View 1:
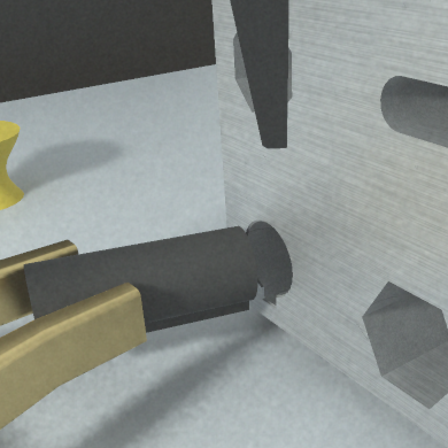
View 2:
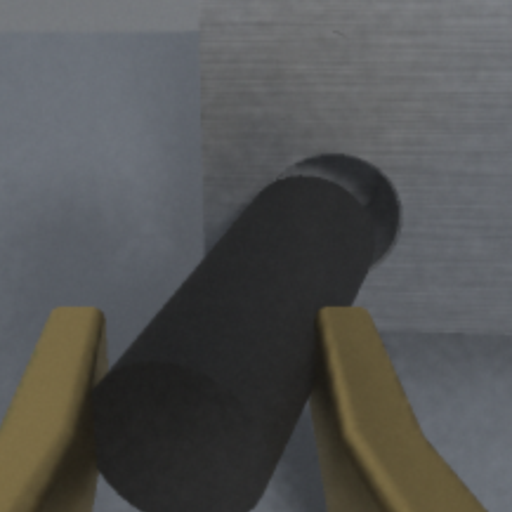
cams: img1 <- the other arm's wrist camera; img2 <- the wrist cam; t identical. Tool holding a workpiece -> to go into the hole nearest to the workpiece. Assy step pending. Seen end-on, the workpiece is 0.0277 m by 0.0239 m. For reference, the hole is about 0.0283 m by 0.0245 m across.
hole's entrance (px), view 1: (267, 259)
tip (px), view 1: (244, 263)
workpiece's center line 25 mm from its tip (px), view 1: (167, 278)
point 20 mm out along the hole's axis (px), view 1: (214, 278)
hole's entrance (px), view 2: (331, 220)
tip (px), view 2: (307, 239)
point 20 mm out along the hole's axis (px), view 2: (334, 269)
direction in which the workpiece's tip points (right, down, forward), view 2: [0.34, -0.42, 0.84]
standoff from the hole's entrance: 6.1 mm
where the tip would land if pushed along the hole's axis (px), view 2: (307, 225)
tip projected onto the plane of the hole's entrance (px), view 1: (260, 257)
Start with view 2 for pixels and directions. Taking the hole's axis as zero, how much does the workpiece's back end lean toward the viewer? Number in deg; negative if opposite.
+1.6
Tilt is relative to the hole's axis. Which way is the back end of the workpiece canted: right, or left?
It's canted left.
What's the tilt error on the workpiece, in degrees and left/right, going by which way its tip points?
14.7° right
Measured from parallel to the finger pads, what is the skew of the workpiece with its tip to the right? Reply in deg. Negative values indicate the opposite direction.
+19.7
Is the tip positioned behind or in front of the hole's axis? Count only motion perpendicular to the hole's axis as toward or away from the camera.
behind
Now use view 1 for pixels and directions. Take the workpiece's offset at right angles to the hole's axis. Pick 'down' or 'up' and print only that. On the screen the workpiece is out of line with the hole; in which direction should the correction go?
down
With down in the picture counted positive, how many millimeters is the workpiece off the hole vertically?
-1.3 mm
